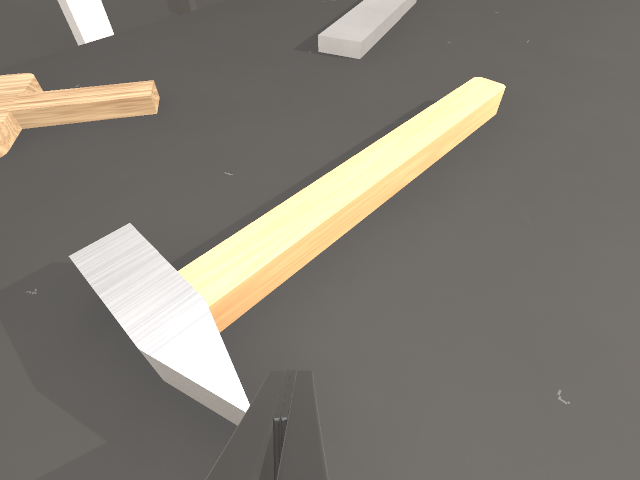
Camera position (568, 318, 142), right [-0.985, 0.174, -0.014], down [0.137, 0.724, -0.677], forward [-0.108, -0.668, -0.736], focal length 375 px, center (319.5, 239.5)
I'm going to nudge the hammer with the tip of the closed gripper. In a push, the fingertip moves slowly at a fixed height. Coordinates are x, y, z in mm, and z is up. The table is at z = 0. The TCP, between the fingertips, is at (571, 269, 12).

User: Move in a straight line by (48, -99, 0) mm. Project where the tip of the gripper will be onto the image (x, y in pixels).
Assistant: (171, 214)

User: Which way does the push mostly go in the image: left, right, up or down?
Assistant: up

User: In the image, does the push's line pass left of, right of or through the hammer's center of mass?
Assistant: Right of it

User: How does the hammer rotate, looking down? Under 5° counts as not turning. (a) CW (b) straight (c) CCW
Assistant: c

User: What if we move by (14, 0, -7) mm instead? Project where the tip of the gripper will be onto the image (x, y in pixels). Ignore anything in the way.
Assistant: (254, 408)
